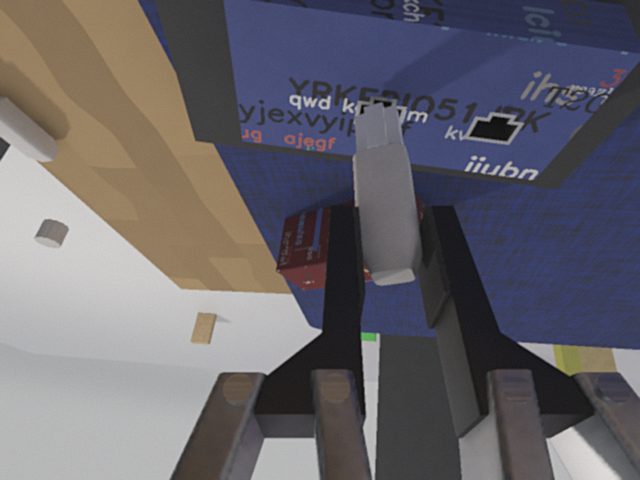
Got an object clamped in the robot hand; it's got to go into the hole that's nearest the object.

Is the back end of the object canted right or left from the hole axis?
Right
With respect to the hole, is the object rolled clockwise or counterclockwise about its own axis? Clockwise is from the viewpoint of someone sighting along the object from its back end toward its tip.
Counterclockwise
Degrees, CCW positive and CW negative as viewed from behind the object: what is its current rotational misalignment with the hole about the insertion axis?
25°
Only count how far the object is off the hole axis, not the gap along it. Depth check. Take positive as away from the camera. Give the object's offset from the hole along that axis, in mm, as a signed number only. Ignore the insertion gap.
-3
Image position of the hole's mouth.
(379, 115)
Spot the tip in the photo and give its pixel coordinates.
(377, 118)
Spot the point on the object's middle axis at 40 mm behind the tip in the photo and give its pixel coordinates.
(389, 242)
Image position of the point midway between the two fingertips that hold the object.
(387, 227)
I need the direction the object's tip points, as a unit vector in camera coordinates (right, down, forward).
[0.00, -0.87, 0.49]
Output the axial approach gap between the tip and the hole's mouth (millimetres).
4 mm
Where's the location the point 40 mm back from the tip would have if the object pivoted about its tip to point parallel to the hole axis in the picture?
(371, 242)
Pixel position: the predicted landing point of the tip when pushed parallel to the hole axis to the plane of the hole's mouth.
(378, 107)
